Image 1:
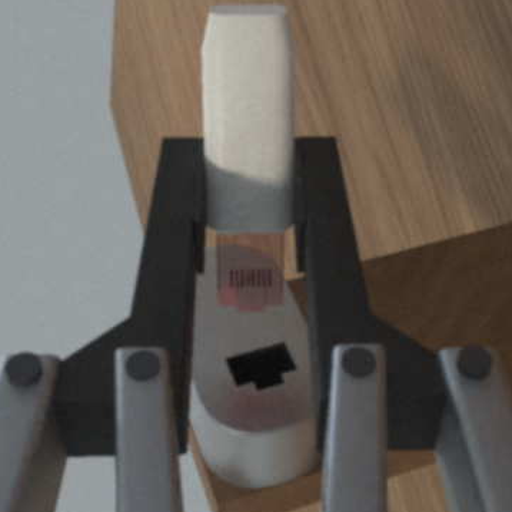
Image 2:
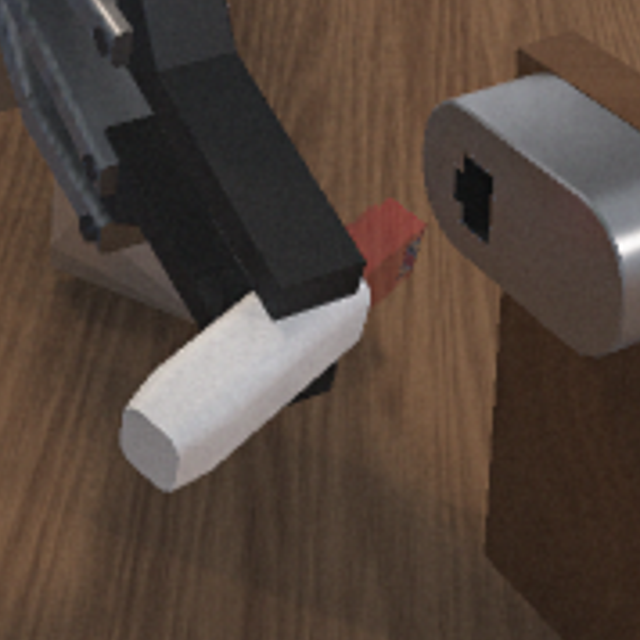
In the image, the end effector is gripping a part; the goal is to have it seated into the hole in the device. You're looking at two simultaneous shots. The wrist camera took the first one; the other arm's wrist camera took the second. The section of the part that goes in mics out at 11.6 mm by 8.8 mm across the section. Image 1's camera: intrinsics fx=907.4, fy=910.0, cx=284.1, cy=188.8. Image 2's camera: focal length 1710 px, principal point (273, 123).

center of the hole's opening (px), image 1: (261, 364)
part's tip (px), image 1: (250, 297)
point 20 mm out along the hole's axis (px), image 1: (260, 292)
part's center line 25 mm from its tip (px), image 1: (249, 167)
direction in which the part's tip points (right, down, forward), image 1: [-0.01, 0.93, 0.35]
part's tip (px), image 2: (401, 235)
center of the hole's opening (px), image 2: (476, 199)
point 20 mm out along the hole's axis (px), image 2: (362, 238)
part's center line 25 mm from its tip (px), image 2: (287, 332)
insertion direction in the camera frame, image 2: [0.87, -0.26, 0.41]
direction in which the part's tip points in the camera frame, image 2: [0.66, -0.48, 0.58]
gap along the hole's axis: 15.5 mm
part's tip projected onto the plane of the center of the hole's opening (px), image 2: (489, 205)
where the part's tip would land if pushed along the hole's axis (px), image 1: (251, 352)
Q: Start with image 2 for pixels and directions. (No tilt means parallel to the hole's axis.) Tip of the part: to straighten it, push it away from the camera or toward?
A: Toward
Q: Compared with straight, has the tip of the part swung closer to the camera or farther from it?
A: farther
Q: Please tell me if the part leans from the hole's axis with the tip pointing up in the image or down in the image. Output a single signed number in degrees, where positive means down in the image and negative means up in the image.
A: -17
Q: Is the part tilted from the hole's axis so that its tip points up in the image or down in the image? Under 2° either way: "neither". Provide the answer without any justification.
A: up
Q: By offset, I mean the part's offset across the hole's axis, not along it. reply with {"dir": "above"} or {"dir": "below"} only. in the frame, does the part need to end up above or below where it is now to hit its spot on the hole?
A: {"dir": "above"}
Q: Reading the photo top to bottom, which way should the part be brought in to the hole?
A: Toward the top
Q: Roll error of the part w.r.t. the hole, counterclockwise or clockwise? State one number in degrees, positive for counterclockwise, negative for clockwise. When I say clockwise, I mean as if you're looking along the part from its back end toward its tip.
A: -18
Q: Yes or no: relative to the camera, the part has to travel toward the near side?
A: No
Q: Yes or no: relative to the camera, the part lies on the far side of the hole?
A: No
